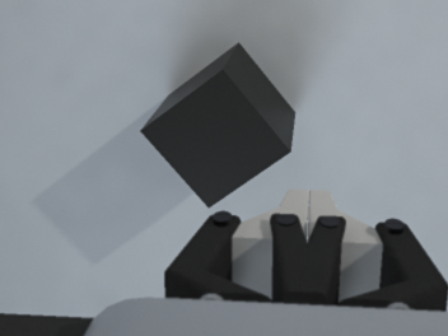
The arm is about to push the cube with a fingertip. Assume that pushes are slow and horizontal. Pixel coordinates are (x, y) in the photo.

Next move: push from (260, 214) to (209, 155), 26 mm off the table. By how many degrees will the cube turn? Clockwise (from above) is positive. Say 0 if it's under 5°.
33
